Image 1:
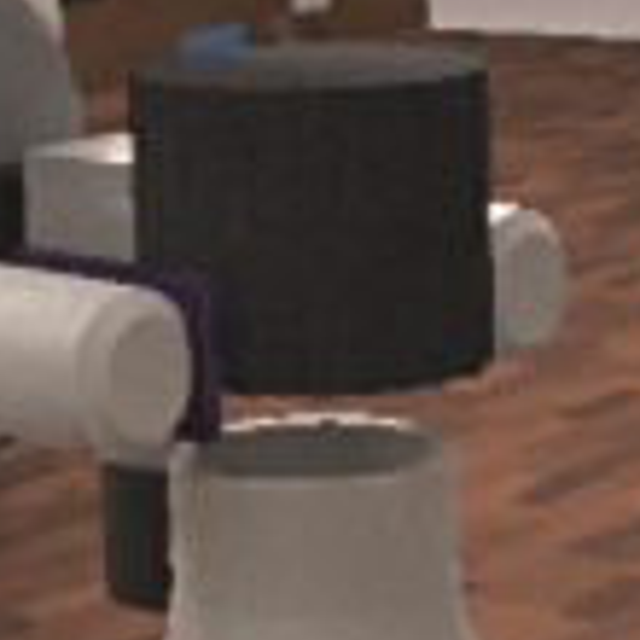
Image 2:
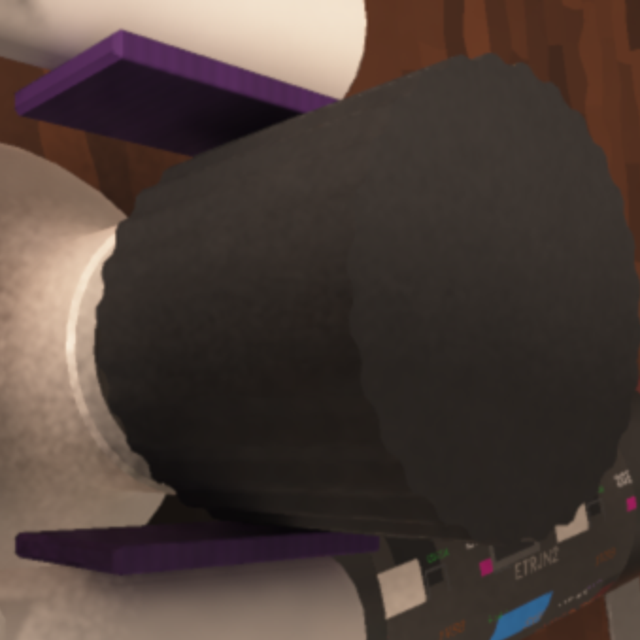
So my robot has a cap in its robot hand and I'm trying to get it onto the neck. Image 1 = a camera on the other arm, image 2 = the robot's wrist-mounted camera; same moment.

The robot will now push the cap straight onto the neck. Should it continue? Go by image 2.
Yes. It's lined up and straight, so guide it straight on.
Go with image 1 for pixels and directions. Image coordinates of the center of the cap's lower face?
x=317, y=358
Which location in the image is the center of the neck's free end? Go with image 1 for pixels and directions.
x=311, y=447
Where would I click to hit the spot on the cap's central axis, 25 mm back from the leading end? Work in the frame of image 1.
x=308, y=83
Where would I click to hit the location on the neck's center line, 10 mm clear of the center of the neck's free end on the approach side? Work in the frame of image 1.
x=306, y=339
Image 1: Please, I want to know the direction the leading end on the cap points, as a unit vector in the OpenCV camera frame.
[0.05, 0.92, 0.39]
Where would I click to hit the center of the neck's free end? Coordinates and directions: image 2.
x=194, y=354
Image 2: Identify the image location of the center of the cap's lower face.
x=255, y=339
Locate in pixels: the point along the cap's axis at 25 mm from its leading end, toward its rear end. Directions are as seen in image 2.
x=497, y=306
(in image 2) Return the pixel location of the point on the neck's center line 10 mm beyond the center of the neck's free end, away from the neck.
x=264, y=345
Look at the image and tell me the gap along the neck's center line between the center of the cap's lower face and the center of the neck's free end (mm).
8 mm
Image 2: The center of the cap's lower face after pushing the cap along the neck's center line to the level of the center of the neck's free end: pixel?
x=199, y=346
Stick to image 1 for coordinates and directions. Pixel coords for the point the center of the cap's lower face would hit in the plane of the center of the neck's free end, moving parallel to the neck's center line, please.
x=320, y=446
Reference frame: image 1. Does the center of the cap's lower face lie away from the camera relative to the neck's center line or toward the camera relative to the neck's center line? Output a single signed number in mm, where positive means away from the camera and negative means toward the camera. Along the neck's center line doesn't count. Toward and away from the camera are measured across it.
0
